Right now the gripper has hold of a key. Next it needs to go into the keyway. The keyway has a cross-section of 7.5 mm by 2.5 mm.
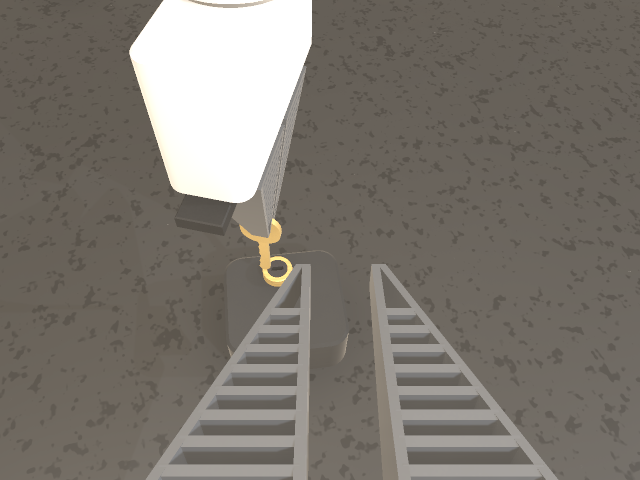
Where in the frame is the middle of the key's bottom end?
(265, 267)

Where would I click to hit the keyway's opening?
(277, 268)

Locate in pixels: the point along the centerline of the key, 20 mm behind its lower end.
(263, 250)

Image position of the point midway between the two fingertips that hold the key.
(262, 228)

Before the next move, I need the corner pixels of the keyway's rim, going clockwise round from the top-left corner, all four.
(271, 267), (283, 266), (283, 269), (271, 270)

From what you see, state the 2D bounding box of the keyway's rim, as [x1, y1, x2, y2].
[271, 266, 283, 270]

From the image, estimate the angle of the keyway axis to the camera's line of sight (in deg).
32

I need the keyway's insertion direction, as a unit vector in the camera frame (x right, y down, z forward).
[-0.02, 0.57, 0.82]

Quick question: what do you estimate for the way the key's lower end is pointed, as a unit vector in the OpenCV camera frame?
[-0.03, 0.55, 0.83]

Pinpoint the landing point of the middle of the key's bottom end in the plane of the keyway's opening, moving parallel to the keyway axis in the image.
(266, 278)

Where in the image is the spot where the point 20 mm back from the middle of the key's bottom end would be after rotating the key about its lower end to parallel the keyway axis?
(263, 249)

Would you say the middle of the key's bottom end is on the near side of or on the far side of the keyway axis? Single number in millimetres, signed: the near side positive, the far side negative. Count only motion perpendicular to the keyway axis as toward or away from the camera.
6.4

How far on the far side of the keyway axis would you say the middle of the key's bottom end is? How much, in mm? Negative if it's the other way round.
-6.4

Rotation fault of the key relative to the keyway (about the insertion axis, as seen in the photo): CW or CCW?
CW

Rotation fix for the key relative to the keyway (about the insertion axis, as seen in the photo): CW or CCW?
CCW

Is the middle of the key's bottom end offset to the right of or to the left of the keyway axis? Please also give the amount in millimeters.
7.5 mm left

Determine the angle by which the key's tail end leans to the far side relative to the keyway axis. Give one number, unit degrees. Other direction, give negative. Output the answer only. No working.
-1
